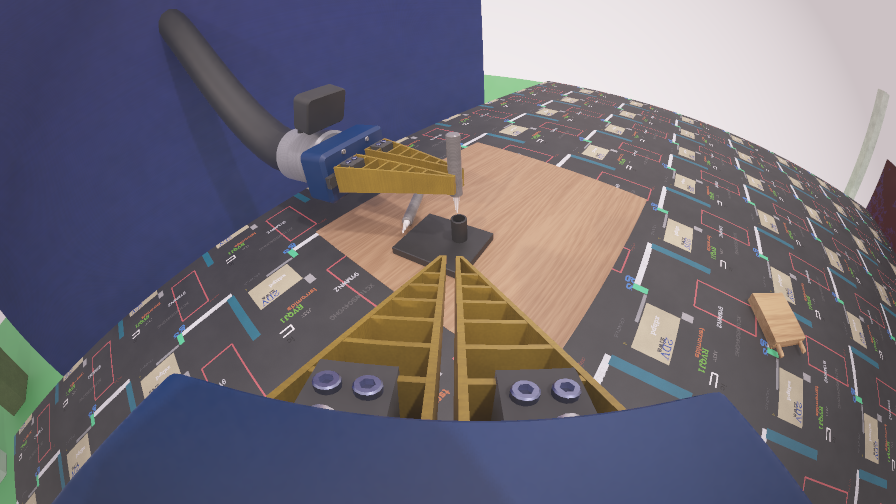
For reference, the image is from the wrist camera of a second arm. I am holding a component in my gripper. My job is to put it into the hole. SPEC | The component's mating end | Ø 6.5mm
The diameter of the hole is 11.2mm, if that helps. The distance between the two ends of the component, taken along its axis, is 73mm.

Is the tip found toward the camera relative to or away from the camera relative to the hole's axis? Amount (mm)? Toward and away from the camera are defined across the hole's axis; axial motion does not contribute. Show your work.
Tip at (457, 212), hole at (458, 218)
Gap along the axis ≈ 3.5 mm
Pushed straight in, it lands at (457, 215)
Its miss has a component of 2.7 px away from the camera
Scale that way ≈ 0.65 px/mm
Offset = 2.7 / 0.65 = 4.2 mm
Answer: Away, 4.2 mm
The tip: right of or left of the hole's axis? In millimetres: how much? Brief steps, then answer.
Tip at (457, 212), hole at (458, 218)
Gap along the axis ≈ 3.5 mm
Pushed straight in, it lands at (457, 215)
Its miss has a component of 1.3 px left
Scale that way ≈ 1.13 px/mm
Offset = 1.3 / 1.13 = 1.2 mm
Answer: Left, 1.2 mm
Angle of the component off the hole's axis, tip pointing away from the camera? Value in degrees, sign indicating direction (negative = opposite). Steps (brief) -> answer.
Tip at (457, 212)
50 mm back along its center line: (454, 160)
If it were straight, that would be at (454, 161)
The difference has a component of 0.8 px away from the camera
At about 0.52 px/mm, that's 0.8 / 0.52 = 1.5 mm
Its back end leans asin(1.5 / 50) = 2° that way, so its tip points toward the camera
Answer: -2
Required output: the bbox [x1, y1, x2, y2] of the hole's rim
[452, 214, 464, 222]
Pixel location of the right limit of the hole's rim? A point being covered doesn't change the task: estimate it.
(465, 218)
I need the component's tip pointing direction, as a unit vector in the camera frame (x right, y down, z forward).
[0.06, 0.77, 0.63]
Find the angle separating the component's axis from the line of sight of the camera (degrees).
58 degrees
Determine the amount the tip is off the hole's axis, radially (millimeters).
4.4 mm
